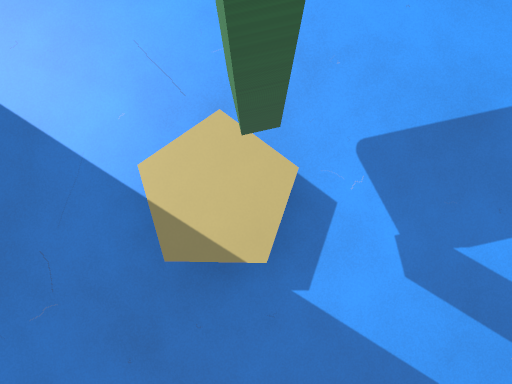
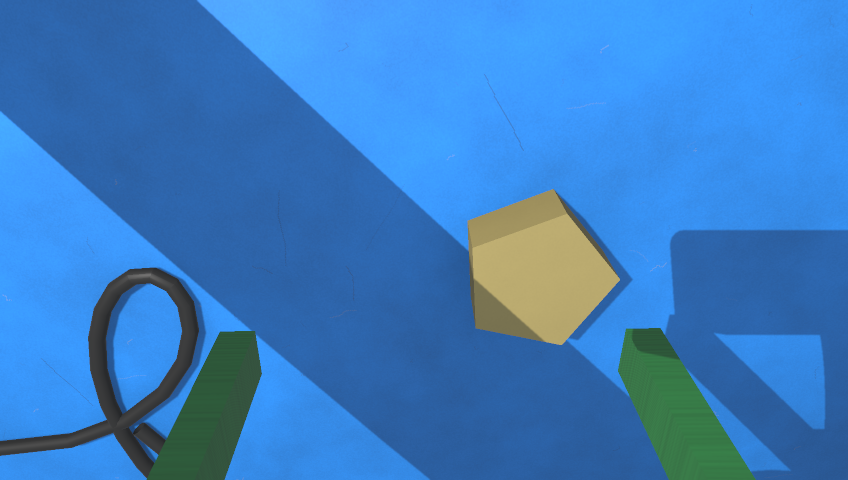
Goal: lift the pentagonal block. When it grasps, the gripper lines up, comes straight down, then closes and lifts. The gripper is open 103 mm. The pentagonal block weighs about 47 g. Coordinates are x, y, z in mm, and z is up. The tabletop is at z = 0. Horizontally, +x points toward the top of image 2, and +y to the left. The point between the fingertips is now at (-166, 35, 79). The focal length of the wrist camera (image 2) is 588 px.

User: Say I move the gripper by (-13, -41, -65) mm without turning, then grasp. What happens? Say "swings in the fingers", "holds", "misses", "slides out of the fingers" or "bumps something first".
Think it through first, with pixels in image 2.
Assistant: Open fingertips: (407, 272) and (668, 271)
Their height above the table: 14 mm
Way in: clear.
The fingers overlap it by 10 mm from their tips.
Width at the pads: 55 mm
Once gripped, the pads press on it head-on.
Weight: about 47 g
Center of mass: (533, 269), 2 mm horizontally from the middle of where it's gripped
The pads can hold that.
Answer: holds
